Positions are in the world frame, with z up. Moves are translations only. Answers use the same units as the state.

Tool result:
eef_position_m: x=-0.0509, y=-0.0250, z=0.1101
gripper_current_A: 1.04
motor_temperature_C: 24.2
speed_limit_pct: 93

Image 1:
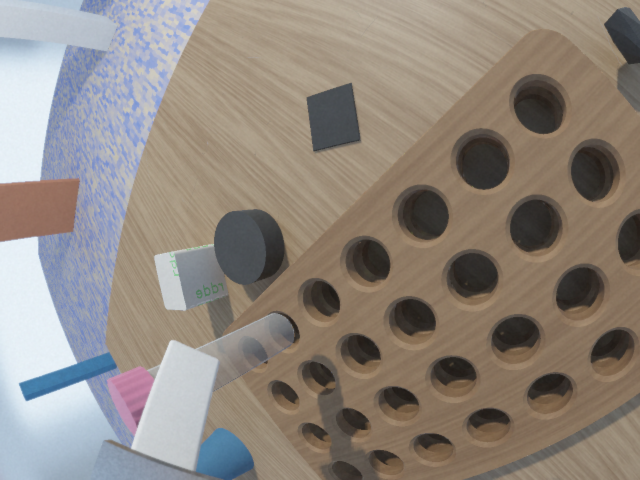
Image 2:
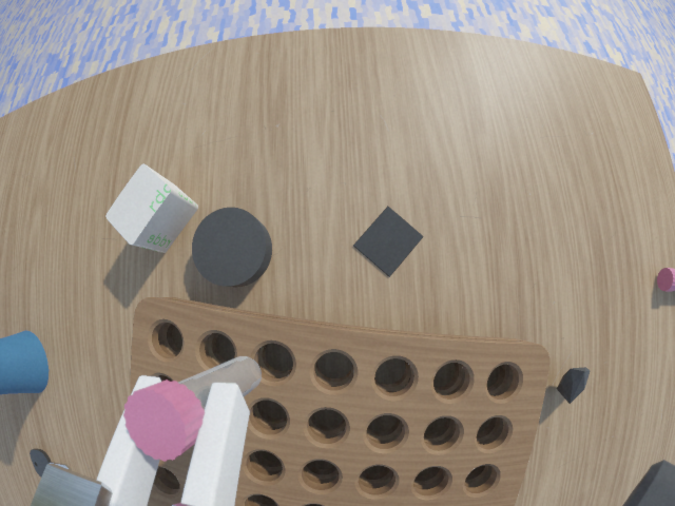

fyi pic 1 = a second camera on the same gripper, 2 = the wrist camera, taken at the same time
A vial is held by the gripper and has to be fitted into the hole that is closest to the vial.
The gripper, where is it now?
x=-0.0509, y=-0.0250, z=0.1101
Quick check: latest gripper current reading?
1.04 A
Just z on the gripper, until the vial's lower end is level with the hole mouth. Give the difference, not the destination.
x=0.0000, y=0.0000, z=-0.0185
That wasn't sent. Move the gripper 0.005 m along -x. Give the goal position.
x=-0.0559, y=-0.0250, z=0.1101
